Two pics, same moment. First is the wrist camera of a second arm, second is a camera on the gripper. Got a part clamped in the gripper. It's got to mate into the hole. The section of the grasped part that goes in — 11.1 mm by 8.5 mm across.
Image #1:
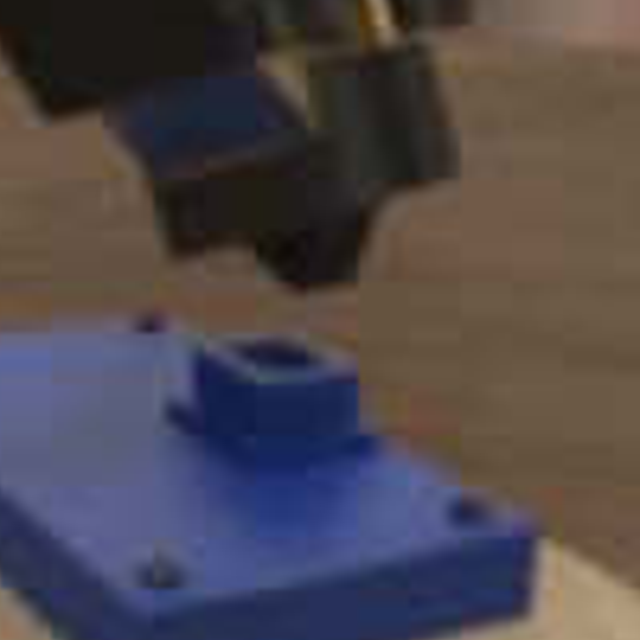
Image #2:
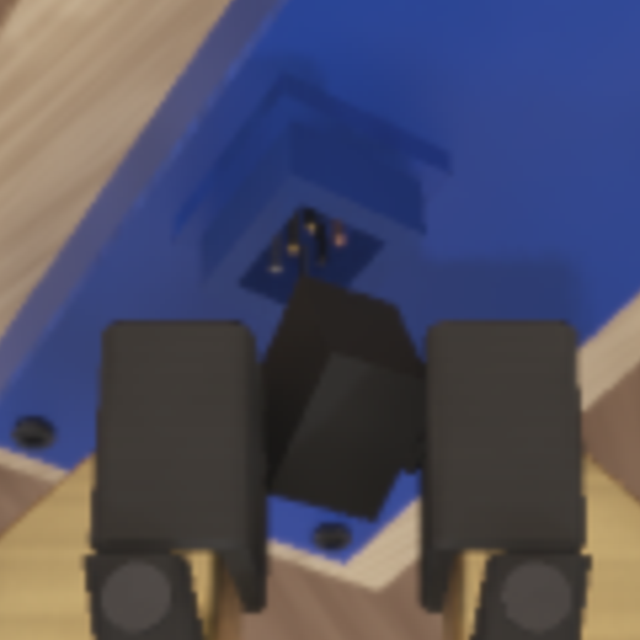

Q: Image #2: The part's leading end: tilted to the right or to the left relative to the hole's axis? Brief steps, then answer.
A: Leading end at (321, 344)
10 mm back along its center line: (342, 405)
If it were straight, that would be at (323, 439)
The difference has a component of 19.4 px to the right
At about 12.99 px/mm, that's 19.4 / 12.99 = 1.5 mm
Its back end leans asin(1.5 / 10) = 9° that way, so its leading end points to the left
So: left

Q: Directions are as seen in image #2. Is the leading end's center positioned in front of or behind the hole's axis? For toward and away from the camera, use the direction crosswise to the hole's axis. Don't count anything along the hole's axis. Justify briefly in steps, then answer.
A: Image #2: leading end at (321, 344), hole at (310, 264)
Image #1: leading end at (295, 265), hole at (275, 356)
Let g be the gap along the axis, d the offset away from image #2's camera, and s the offset to the right in image #2
s ≈ 0.8 mm
In image #2 it looks 6.6 mm out along the axis: 0.7 g + 0.72 d = 6.6
In image #1 it looks 1.7 mm across the axis (right is positive): -0.91 d - 0.42 s = 1.7
Solving: g = 11.7 mm, d = -2.2 mm
So: in front

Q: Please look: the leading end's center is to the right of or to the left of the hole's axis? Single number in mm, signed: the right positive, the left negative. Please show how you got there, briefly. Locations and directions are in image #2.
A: Leading end at (321, 344), hole at (310, 264)
Gap along the axis ≈ 11.8 mm
Pushed straight in, it lands at (319, 245)
Its miss has a component of 9.1 px to the right
Scale that way ≈ 11.42 px/mm
Offset = 9.1 / 11.42 = 0.8 mm
So: 0.8

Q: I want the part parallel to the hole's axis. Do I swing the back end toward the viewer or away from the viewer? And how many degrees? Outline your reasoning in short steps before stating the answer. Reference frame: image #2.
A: Leading end at (321, 344)
10 mm back along its center line: (342, 405)
If it were straight, that would be at (323, 439)
The difference has a component of 27.1 px toward the viewer
At about 8.31 px/mm, that's 27.1 / 8.31 = 3.3 mm
Its back end leans asin(3.3 / 10) = 19° that way, so its leading end points away from the viewer
So: away, 19 degrees

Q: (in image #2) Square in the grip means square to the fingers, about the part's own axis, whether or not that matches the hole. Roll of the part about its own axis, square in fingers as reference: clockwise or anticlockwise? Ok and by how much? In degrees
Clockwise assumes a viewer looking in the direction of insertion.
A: clockwise, 24 degrees
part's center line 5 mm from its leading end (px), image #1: (307, 228)
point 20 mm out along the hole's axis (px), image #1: (284, 191)
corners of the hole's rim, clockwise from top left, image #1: (220, 347), (282, 339), (332, 366), (269, 375)
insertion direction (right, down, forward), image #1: [-0.04, 0.94, 0.33]
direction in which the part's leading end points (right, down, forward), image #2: [-0.19, -0.48, 0.86]
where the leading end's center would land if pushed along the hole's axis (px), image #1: (289, 362)

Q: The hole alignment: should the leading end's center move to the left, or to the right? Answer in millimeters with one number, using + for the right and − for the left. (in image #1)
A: -1.7

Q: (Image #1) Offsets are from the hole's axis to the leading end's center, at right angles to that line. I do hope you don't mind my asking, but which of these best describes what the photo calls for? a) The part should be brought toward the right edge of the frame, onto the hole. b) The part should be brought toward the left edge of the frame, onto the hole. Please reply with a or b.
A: b

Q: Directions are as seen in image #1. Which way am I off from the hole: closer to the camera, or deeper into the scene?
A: Closer to the camera.

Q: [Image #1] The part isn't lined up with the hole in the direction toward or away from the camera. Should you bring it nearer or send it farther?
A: Farther
